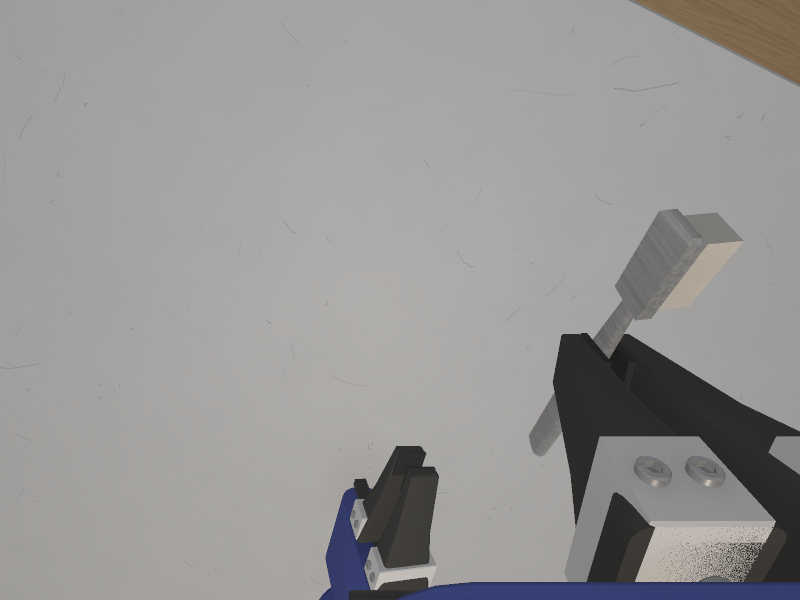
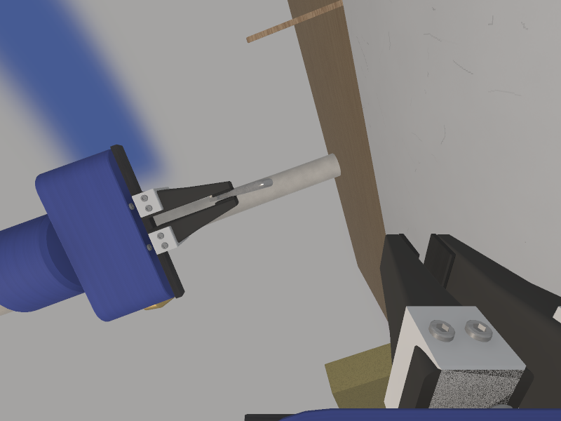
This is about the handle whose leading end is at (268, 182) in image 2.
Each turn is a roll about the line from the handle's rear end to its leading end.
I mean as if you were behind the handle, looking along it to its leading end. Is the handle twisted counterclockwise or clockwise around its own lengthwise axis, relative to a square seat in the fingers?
counterclockwise
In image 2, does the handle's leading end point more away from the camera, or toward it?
toward
